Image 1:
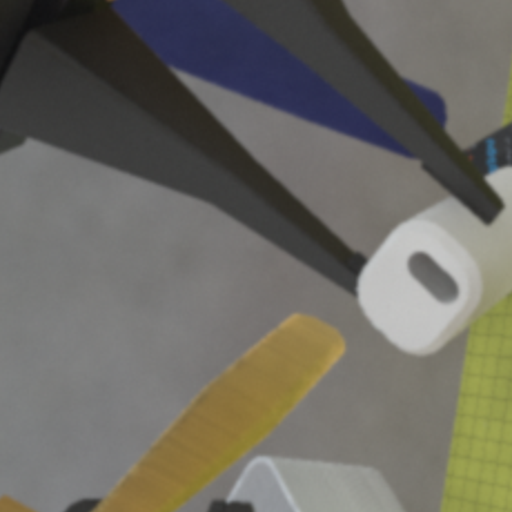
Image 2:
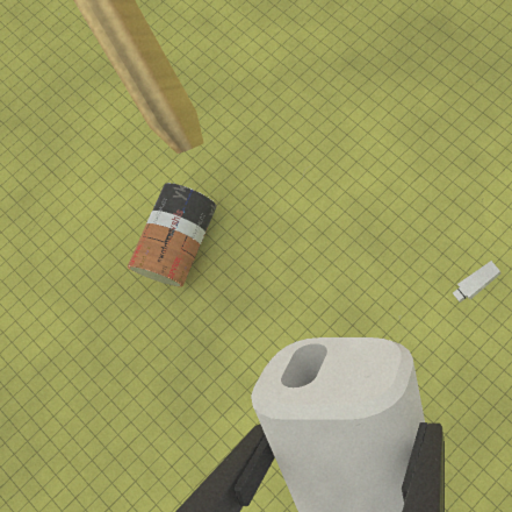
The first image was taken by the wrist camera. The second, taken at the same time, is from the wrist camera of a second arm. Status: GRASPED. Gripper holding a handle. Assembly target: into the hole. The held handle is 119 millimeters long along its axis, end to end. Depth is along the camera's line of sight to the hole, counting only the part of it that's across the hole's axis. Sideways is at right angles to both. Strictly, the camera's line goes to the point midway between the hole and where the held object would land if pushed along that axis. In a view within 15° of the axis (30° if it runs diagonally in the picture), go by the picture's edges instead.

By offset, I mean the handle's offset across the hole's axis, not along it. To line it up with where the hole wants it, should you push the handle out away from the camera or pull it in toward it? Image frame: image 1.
Push out

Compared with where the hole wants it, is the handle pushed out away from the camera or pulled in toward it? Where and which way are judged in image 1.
Pulled in

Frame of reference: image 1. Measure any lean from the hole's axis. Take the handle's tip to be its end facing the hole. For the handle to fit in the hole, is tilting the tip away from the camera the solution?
No

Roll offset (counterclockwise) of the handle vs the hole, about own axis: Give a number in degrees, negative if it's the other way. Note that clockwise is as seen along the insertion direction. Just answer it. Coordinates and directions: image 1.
12
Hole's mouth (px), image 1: [433, 277]
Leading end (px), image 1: [322, 329]
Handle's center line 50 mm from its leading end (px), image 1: [210, 436]
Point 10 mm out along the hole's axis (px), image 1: [408, 294]
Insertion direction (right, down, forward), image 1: [0.37, -0.34, 0.86]
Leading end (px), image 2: [190, 148]
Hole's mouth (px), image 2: [304, 364]
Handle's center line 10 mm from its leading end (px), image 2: [147, 72]
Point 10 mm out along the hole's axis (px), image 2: [289, 320]
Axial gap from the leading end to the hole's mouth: 41.0 mm
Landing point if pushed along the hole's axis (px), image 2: [275, 371]
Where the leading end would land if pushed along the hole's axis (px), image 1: [439, 254]
